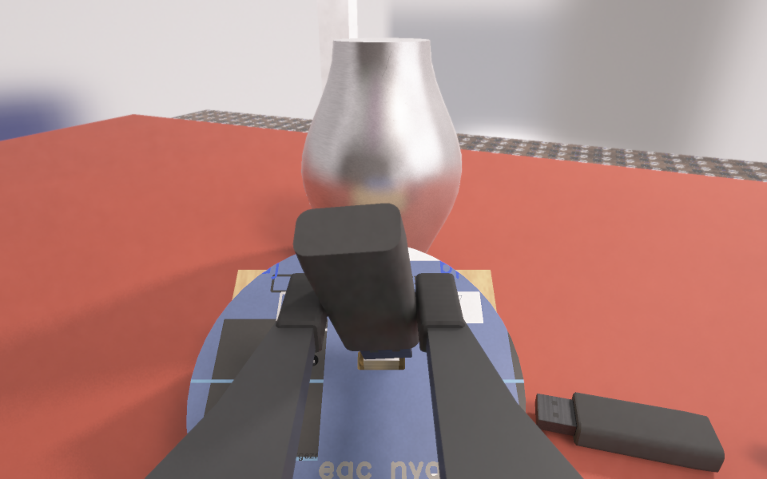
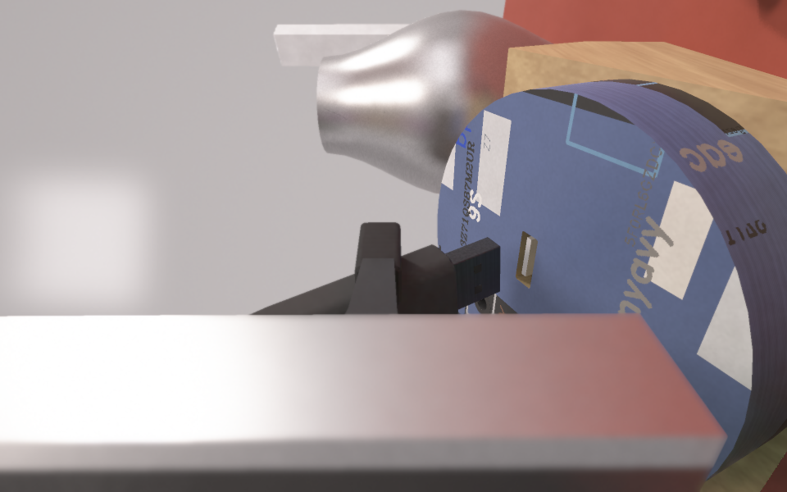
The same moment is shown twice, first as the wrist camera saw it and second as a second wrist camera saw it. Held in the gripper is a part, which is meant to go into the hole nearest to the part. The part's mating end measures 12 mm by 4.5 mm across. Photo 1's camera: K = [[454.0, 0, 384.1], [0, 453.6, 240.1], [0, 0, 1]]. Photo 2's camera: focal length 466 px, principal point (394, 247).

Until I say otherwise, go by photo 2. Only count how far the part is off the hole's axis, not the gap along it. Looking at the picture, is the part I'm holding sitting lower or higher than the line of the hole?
higher
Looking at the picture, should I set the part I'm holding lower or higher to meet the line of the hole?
lower
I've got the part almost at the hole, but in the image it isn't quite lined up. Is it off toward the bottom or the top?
top
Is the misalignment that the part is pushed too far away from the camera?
No
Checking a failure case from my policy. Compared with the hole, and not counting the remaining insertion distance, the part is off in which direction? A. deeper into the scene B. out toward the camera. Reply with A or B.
B
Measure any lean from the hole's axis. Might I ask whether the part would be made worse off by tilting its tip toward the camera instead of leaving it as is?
Yes
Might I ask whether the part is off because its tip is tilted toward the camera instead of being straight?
Yes
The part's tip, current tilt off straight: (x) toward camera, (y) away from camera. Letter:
x
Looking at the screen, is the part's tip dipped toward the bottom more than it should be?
No
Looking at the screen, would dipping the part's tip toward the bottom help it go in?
Yes
